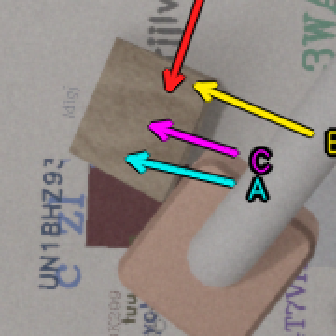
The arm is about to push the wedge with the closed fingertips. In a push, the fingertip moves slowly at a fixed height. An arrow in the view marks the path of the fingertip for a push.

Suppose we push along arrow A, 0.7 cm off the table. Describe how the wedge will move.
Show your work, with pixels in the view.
The push goes from (232, 183) to (129, 159).
In the view, it goes mostly left.
The center of mass is at (155, 123).
The push's line passes below the center of mass.
Pushing left, below the center of mass, turns it clockwise.
Answer: It slides, and turns clockwise by about 30° (seen from above).
